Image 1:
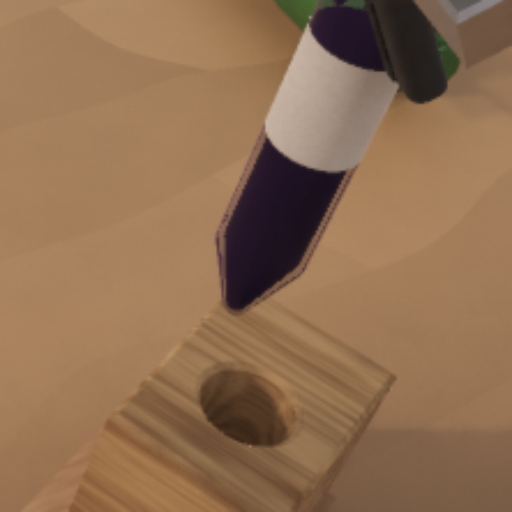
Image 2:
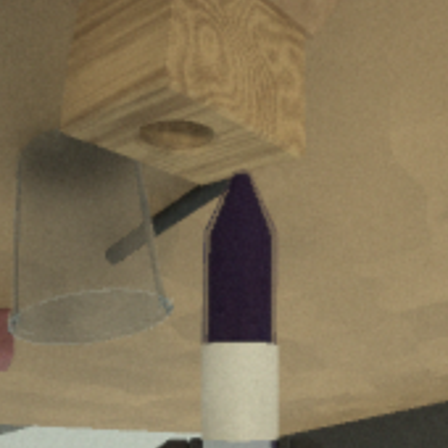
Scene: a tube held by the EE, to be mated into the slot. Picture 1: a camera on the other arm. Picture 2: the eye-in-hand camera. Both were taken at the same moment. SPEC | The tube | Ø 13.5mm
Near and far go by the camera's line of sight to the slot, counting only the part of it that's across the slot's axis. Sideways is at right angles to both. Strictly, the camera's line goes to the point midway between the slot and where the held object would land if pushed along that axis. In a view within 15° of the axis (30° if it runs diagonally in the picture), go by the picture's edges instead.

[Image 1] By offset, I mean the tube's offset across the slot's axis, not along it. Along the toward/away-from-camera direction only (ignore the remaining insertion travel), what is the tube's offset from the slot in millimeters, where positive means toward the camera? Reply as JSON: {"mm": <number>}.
{"mm": -9.6}

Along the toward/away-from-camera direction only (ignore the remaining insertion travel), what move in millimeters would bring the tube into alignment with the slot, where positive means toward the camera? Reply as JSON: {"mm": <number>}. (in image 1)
{"mm": 9.6}

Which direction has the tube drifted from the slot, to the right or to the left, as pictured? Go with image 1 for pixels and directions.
It has drifted to the left.

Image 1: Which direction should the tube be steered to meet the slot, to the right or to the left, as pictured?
It should be steered to the right.

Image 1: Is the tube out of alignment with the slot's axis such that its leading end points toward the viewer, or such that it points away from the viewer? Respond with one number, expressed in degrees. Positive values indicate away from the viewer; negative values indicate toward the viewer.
0

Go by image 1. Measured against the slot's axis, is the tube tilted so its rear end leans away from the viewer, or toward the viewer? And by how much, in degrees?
0°
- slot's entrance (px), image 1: (249, 403)
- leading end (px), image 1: (233, 307)
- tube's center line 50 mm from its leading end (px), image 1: (363, 34)
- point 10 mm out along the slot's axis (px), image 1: (273, 357)
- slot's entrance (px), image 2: (176, 138)
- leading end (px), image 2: (241, 172)
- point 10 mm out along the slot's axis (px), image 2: (173, 186)
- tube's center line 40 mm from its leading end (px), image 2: (239, 385)
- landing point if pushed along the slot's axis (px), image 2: (242, 139)
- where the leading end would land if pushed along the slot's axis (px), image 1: (218, 339)
